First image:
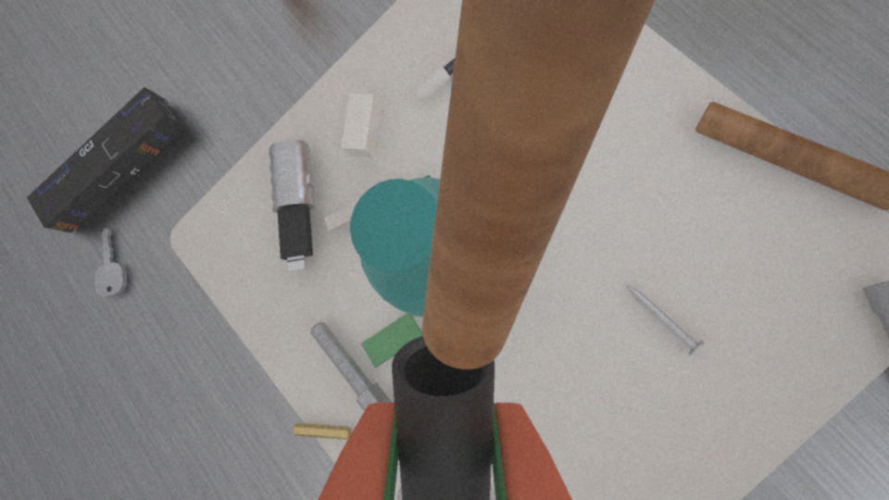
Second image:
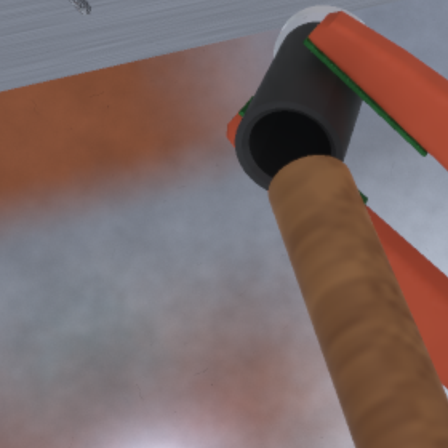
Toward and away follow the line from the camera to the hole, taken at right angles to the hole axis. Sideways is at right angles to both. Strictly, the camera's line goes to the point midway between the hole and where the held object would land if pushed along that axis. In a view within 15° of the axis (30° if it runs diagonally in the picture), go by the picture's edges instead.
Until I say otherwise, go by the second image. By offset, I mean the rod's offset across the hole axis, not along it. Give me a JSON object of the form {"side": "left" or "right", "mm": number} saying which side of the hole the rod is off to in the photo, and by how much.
{"side": "right", "mm": 6.1}

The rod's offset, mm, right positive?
6.1 mm

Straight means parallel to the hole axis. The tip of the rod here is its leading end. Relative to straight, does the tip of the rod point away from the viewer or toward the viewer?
toward

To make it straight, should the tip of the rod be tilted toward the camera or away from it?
The tip should be tilted 4° away from the camera.

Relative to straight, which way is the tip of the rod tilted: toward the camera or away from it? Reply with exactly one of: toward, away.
toward

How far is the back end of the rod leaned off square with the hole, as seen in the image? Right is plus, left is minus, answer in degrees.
28°

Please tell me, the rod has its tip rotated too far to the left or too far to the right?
Too far to the left.

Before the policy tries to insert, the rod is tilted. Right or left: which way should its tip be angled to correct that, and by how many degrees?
Right, 28 degrees
